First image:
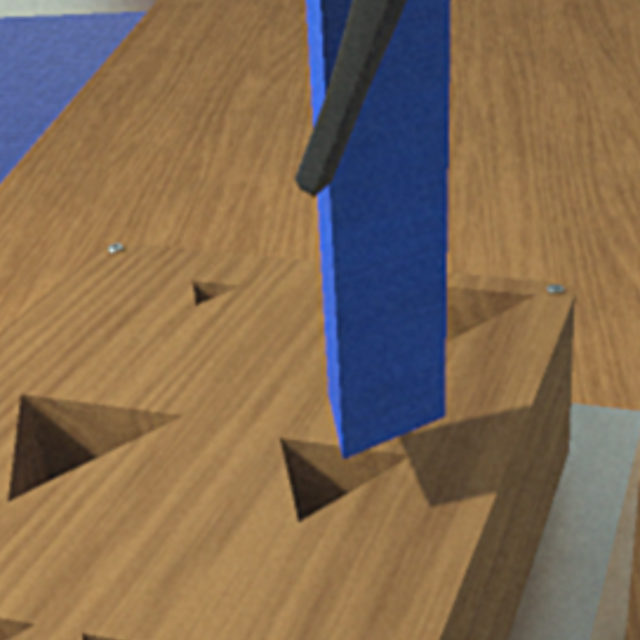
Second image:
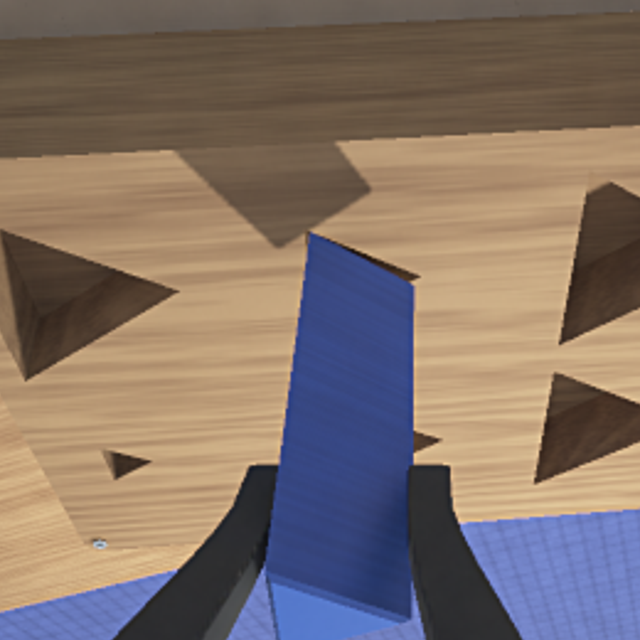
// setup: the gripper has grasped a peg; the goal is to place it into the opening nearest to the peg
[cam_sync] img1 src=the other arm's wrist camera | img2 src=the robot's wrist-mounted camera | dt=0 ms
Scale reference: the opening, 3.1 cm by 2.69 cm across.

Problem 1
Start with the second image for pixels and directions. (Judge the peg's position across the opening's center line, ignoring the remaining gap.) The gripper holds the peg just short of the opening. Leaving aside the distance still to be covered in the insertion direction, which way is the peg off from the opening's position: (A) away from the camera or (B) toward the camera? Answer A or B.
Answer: B

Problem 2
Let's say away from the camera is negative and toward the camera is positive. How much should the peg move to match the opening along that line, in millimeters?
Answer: -11 mm

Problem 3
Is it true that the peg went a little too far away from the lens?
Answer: No

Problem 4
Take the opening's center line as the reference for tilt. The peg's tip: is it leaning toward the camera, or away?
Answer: away

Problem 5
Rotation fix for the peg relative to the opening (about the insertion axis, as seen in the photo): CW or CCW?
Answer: CCW

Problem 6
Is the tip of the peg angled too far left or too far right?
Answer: Too far right

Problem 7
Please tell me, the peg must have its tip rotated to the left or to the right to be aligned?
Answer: To the left.

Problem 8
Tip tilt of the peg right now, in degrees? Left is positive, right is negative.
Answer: -5.5°
